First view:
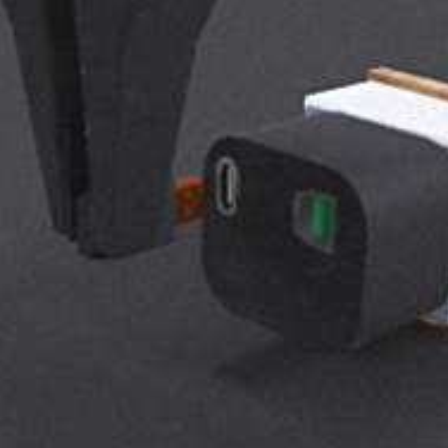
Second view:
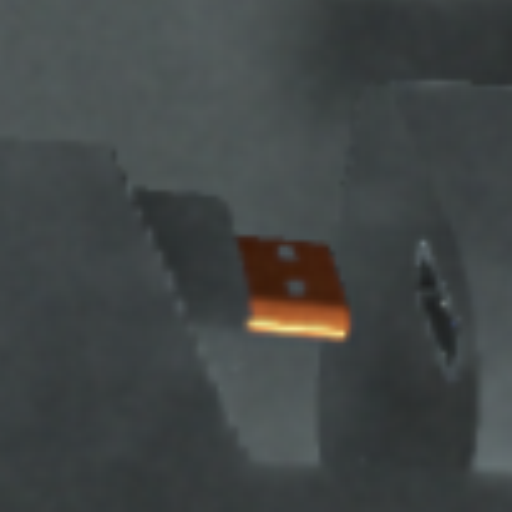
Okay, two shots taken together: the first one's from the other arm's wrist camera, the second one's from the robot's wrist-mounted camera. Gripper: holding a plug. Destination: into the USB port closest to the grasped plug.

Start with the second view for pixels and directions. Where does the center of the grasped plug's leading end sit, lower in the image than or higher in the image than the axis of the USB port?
higher
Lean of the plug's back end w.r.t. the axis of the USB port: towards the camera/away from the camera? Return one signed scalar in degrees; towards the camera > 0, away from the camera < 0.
1
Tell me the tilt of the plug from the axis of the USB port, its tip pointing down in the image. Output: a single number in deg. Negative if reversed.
3
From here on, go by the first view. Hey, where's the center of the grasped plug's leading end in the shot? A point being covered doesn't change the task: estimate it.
[197, 197]
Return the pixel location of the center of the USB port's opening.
[226, 186]
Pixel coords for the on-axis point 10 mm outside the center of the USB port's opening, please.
[186, 198]
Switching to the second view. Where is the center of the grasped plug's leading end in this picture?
[337, 290]
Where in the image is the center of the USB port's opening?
[437, 310]
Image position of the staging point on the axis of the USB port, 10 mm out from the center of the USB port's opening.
[288, 304]
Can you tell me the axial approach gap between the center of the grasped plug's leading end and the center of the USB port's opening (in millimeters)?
7
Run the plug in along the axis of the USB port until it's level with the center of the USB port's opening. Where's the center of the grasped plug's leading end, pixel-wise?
[435, 294]
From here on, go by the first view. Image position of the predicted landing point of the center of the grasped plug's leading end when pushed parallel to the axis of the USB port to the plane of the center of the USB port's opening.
[224, 189]
